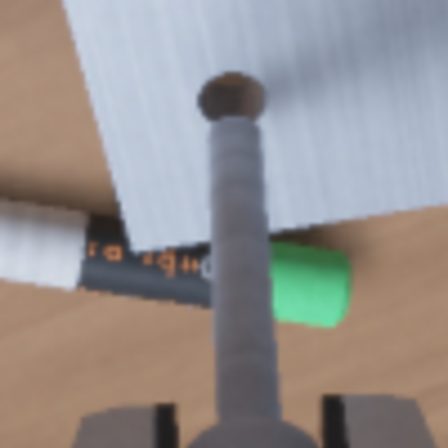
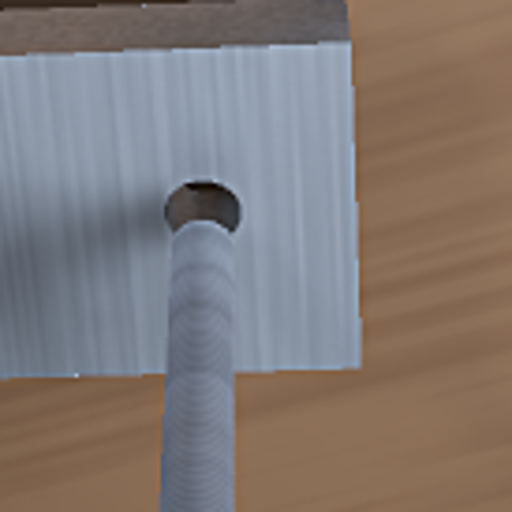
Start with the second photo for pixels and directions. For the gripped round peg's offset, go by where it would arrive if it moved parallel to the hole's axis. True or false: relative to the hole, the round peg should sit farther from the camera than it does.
True
